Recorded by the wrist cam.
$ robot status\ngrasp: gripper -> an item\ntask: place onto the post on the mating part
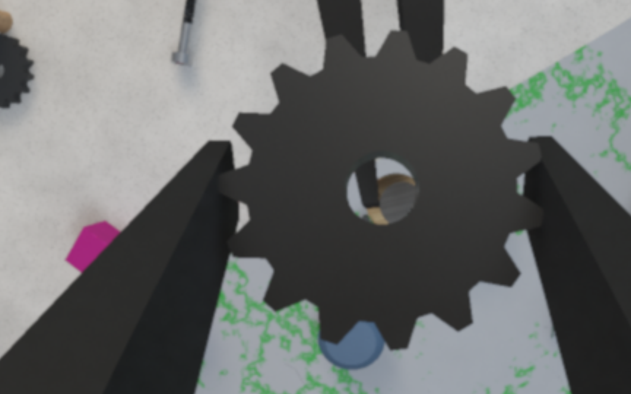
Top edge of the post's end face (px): (402, 181)
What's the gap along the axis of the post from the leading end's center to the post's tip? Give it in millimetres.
Unclear from nearly end-on: probably 15 to 31 mm. A look from the side would settle it.
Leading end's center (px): (381, 191)
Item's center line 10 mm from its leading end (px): (382, 187)
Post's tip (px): (402, 204)
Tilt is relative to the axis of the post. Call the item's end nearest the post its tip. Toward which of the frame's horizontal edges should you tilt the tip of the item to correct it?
Toward the top edge
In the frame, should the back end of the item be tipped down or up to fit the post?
down
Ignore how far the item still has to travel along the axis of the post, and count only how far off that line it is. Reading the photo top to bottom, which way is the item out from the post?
Toward the top
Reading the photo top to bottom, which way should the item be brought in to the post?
Toward the bottom
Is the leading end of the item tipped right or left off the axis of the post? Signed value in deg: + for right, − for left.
-0.3
